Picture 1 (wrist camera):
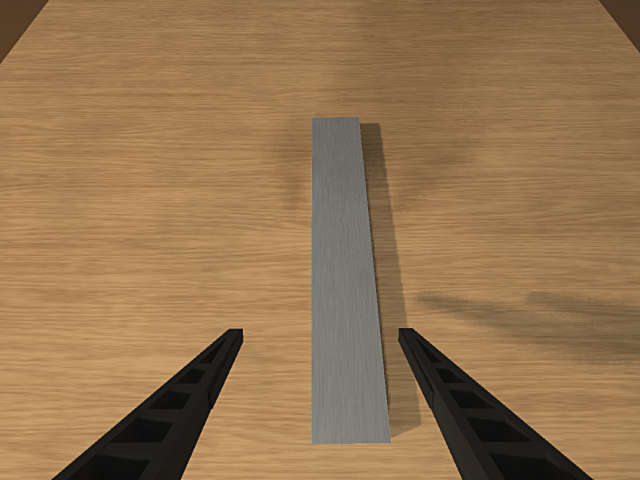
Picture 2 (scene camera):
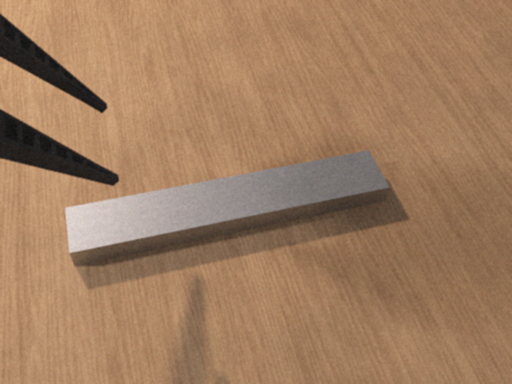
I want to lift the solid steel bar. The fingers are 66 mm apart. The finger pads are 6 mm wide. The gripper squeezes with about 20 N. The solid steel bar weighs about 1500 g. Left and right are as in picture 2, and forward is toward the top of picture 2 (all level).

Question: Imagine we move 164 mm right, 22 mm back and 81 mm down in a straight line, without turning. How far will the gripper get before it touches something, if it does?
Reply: About 147 mm
